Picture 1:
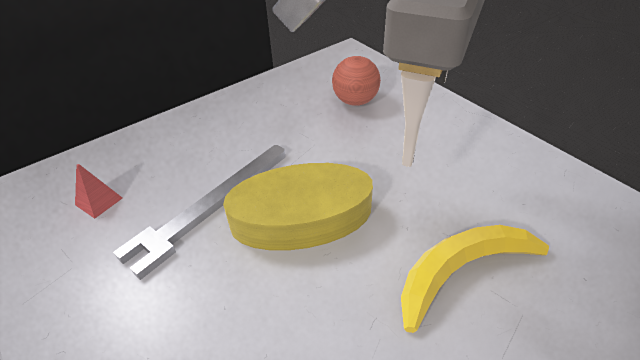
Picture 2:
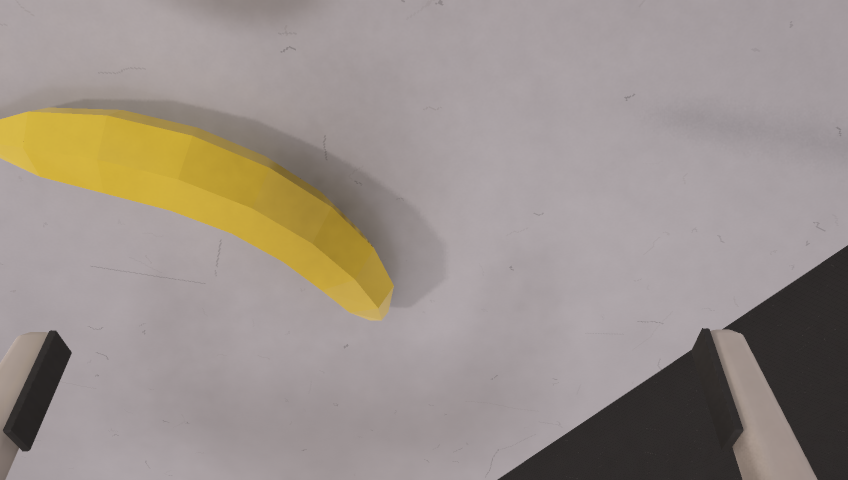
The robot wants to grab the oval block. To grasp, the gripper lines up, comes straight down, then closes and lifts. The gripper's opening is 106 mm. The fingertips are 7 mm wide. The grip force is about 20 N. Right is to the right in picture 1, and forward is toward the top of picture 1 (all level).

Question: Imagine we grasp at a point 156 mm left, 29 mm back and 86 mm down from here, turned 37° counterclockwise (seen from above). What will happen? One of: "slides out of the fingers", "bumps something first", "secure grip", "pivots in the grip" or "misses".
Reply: slides out of the fingers
